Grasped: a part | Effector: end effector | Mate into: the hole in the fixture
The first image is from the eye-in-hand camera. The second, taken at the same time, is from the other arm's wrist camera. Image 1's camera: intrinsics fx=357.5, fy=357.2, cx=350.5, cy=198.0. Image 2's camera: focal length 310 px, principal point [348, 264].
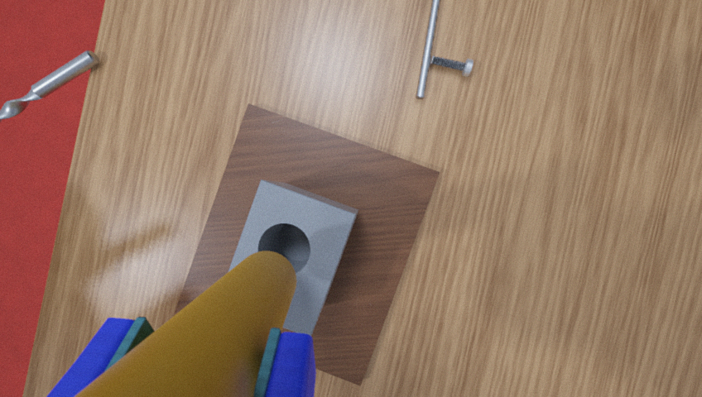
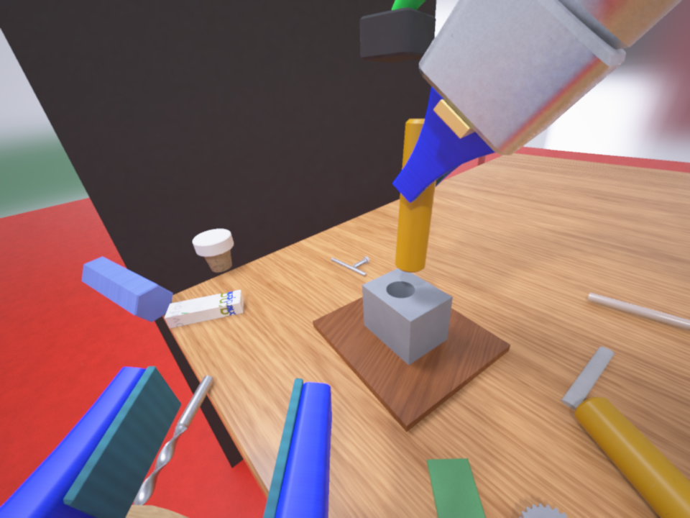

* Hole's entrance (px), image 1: [284, 249]
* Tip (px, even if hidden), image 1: [266, 280]
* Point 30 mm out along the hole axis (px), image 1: [264, 262]
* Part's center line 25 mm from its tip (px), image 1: [252, 300]
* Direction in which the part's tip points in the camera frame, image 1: [-0.06, -0.02, 1.00]
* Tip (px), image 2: [409, 266]
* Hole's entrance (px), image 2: [400, 289]
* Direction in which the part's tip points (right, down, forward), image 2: [0.00, 0.89, 0.45]
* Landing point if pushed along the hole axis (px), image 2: [408, 292]
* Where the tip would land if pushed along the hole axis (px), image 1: [282, 266]

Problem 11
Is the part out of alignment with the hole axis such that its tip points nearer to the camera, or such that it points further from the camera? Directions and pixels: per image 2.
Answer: Nearer

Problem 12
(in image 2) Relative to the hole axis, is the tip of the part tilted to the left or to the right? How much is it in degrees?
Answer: 3° left

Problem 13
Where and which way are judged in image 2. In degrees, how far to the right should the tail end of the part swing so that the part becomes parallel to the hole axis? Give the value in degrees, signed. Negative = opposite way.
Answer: -3

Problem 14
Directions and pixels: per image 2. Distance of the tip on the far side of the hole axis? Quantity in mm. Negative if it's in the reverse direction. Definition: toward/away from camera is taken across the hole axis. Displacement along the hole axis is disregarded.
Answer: -4.1

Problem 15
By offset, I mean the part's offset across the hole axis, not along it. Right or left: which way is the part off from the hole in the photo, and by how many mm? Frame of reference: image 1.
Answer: Left, 0.8 mm

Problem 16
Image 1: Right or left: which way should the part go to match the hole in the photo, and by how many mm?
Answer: Right, 0.8 mm
